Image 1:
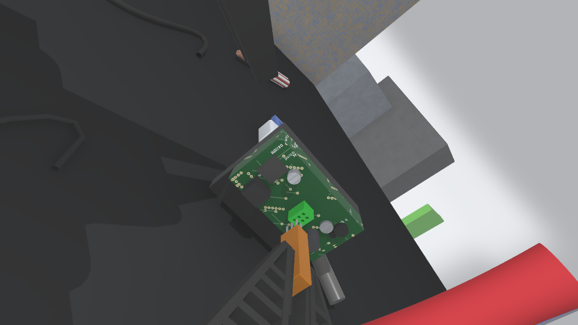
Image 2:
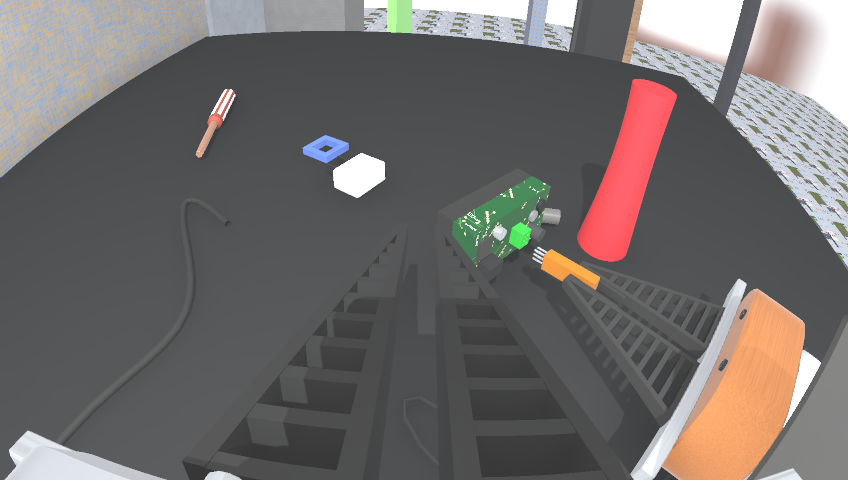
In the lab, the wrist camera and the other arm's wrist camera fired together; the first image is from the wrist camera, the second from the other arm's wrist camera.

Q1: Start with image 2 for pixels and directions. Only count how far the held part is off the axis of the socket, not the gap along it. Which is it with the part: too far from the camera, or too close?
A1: Too close to the camera, 3 mm.
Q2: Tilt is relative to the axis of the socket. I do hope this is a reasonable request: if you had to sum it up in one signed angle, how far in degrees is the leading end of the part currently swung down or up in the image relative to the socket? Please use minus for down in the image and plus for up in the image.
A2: -3°
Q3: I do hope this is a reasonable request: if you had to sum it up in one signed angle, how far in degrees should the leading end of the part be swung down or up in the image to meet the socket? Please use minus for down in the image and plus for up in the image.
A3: +3°
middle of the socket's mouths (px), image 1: [300, 219]
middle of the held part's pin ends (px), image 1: [293, 225]
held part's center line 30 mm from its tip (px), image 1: [295, 277]
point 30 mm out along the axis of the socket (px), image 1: [298, 266]
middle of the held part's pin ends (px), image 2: [535, 252]
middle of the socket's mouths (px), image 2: [525, 239]
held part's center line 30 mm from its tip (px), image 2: [588, 283]
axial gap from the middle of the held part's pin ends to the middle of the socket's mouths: 9 mm
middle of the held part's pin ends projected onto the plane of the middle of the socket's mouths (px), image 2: [520, 243]
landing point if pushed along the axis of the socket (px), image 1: [294, 213]
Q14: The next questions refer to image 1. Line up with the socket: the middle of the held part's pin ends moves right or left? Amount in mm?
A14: right, 3 mm
